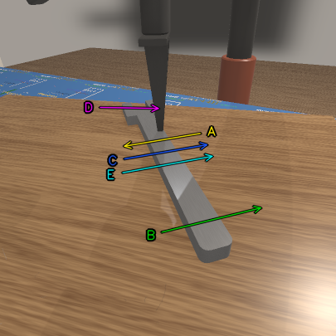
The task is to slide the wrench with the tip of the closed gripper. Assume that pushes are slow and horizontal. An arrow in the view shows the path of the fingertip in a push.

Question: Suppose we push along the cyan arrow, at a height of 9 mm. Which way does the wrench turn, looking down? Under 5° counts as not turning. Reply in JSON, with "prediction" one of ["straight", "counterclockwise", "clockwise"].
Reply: {"prediction": "counterclockwise"}
